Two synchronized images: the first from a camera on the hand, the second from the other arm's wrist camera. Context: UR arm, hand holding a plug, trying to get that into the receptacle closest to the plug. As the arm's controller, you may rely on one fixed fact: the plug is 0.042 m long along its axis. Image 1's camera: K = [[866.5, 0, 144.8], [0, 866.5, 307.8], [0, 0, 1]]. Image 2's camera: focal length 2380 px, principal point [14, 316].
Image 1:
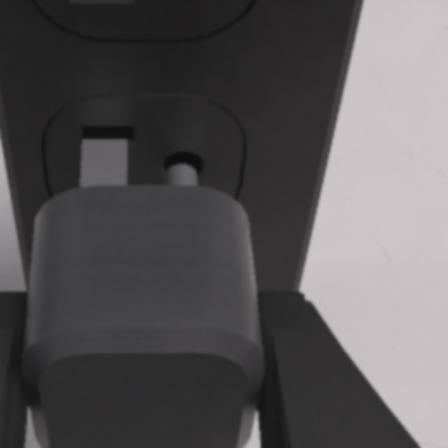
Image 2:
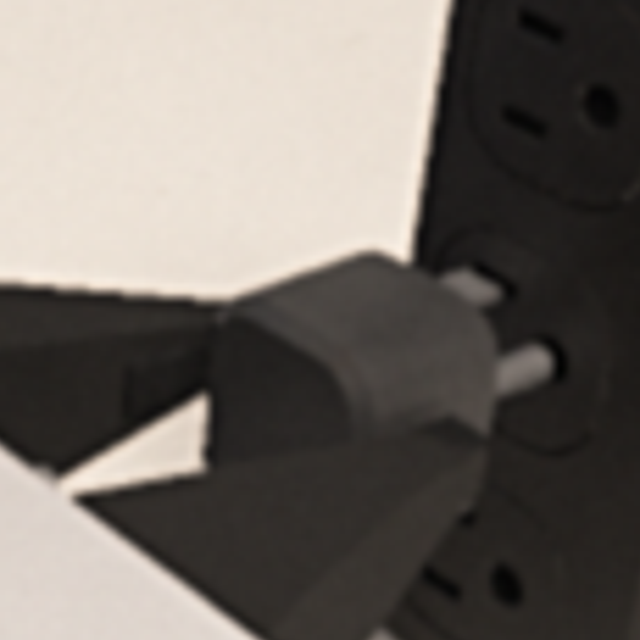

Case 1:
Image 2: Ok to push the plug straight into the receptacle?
Yes. It's lined up and straight, so guide it straight in.
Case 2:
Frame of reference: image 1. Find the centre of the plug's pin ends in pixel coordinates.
[141, 174]
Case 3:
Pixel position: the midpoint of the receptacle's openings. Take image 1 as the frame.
[143, 168]
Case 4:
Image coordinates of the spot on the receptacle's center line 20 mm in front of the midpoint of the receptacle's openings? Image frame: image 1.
[144, 270]
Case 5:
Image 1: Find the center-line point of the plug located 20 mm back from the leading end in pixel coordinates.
[142, 277]
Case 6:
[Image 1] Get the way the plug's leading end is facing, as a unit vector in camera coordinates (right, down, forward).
[-0.01, -0.79, 0.61]
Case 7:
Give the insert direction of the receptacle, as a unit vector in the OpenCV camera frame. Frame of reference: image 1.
[0.00, -0.79, 0.61]
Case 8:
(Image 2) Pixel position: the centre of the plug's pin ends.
[505, 342]
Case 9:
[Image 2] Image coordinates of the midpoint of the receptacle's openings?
[514, 341]
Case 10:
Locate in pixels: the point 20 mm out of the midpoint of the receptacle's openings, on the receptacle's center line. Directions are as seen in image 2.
[407, 383]
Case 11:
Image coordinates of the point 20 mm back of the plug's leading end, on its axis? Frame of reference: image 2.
[398, 386]
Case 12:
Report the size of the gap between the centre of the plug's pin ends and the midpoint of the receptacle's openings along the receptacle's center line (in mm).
1.2
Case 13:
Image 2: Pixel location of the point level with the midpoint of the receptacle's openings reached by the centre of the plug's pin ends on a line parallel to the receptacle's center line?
[511, 340]
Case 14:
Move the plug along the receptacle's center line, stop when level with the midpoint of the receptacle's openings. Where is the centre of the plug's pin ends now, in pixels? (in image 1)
[141, 168]
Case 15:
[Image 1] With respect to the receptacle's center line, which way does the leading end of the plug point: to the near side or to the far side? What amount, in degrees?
0 degrees
